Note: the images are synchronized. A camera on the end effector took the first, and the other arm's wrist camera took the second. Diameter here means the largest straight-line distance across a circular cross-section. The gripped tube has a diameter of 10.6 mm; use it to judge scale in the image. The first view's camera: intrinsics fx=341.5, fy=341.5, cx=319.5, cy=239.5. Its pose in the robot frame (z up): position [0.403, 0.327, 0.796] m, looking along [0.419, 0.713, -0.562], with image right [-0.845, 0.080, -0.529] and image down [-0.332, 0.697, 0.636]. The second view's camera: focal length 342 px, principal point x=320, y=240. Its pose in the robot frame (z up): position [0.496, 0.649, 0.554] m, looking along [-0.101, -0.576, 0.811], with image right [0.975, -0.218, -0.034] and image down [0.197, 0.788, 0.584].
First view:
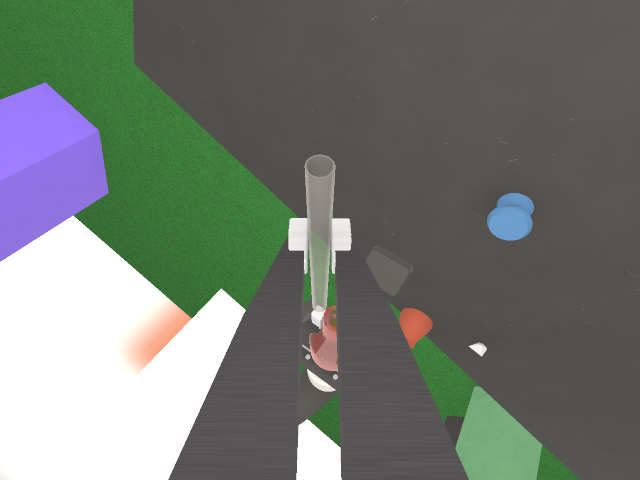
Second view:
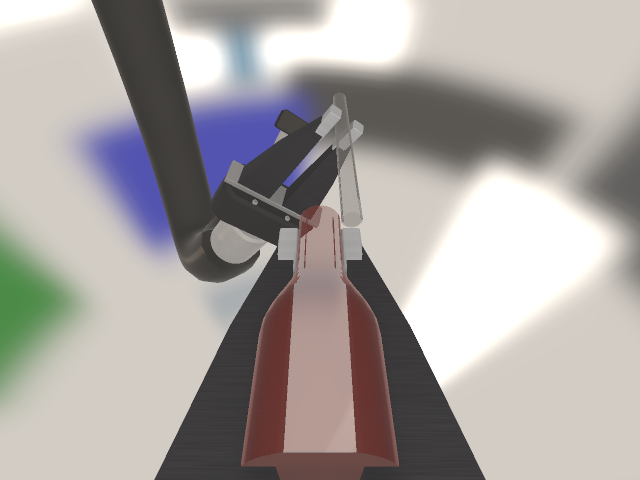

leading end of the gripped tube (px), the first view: x=319, y=305
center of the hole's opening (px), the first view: x=337, y=318
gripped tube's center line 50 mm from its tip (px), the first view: x=319, y=279
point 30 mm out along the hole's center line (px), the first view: x=339, y=305
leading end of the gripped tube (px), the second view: x=352, y=219
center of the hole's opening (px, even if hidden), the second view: x=320, y=221
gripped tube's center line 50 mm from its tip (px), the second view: x=346, y=165
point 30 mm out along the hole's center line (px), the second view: x=320, y=186
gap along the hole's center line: 0.7 mm
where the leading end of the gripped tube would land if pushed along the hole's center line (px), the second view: x=352, y=220
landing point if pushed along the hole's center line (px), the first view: x=319, y=305
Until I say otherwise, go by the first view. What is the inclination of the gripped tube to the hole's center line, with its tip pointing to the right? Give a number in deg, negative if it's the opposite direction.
0
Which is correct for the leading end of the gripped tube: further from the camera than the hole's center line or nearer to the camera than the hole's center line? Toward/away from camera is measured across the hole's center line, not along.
further
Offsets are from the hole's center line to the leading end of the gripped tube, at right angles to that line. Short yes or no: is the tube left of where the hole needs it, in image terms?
Yes
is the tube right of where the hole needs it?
no
